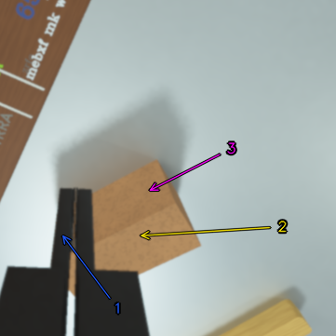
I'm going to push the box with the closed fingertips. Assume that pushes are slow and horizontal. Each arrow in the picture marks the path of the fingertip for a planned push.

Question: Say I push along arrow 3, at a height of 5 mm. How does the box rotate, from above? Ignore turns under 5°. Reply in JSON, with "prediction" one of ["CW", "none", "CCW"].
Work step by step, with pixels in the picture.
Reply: The push goes from (219, 154) to (150, 190).
In the picture, it goes mostly left.
The center of mass is at (120, 227). Projected to the push's height, it's at (117, 206).
The push's line passes through the center of mass.
Pushing left, through the center of mass, slides it with almost no turn.
Answer: {"prediction": "none"}
